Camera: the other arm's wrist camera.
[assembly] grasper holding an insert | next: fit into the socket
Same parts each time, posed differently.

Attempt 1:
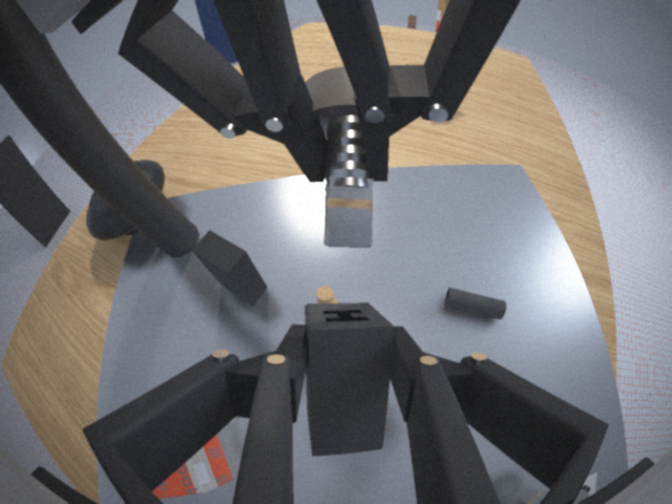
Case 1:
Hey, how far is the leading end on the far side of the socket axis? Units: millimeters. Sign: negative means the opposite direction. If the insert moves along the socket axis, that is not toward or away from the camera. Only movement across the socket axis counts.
-0.1
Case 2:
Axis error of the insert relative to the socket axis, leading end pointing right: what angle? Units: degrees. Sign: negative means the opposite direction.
0
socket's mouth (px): (344, 315)
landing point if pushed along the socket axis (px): (344, 315)

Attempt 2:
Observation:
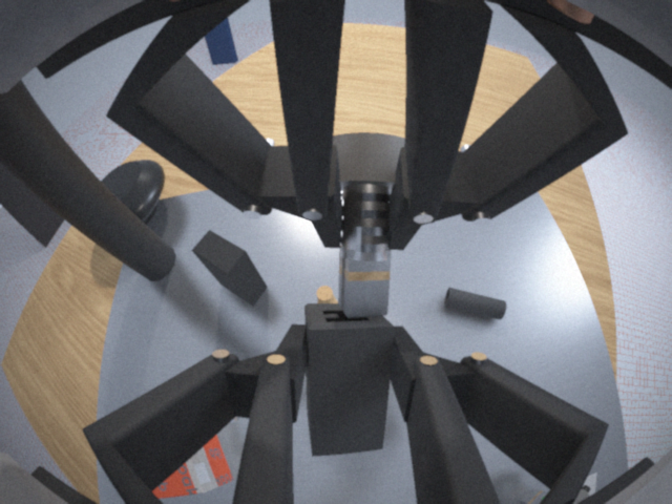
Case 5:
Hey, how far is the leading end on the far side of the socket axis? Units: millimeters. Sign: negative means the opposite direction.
1.5
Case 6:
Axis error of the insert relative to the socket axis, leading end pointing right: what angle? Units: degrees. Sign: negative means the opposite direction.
0
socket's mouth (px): (344, 315)
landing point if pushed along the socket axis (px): (361, 314)

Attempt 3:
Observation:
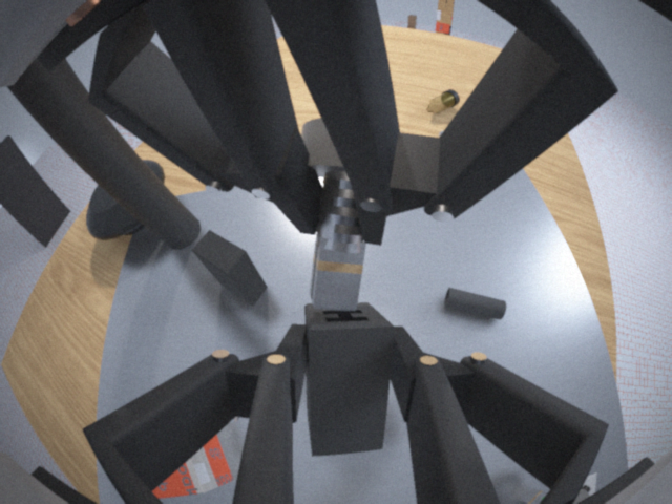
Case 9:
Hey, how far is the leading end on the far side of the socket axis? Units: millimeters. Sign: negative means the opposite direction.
-2.0
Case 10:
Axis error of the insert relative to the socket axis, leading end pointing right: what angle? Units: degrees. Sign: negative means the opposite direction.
-6
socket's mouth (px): (344, 315)
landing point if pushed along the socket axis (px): (331, 316)

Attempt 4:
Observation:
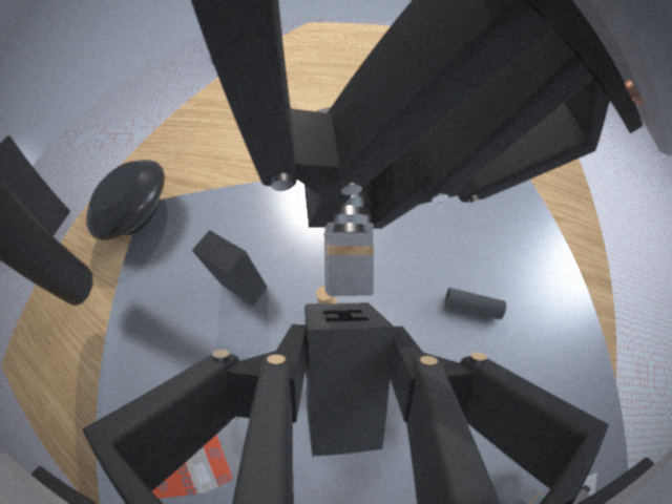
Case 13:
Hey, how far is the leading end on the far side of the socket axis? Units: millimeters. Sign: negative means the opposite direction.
-4.9
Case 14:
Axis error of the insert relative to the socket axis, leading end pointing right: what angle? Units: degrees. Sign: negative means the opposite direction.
2
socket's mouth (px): (344, 315)
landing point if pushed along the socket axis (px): (347, 319)

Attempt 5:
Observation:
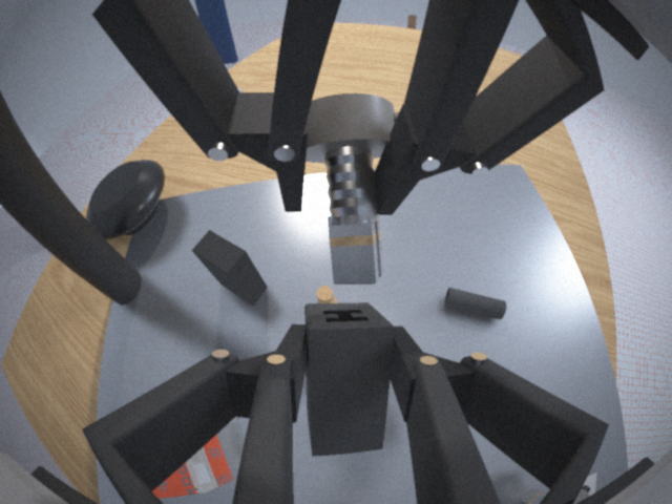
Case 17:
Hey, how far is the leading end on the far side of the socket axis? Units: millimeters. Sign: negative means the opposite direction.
-0.8
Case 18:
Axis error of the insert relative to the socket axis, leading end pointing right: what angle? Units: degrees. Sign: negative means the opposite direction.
6
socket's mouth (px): (344, 315)
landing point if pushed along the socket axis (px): (358, 316)

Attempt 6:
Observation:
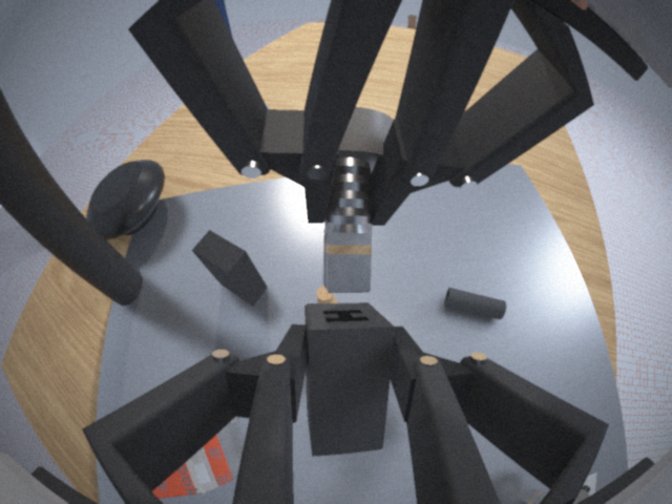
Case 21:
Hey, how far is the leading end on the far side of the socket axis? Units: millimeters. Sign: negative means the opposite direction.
0.0
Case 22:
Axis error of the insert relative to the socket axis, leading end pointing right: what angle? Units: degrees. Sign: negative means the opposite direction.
0
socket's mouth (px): (344, 315)
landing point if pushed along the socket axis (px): (344, 315)
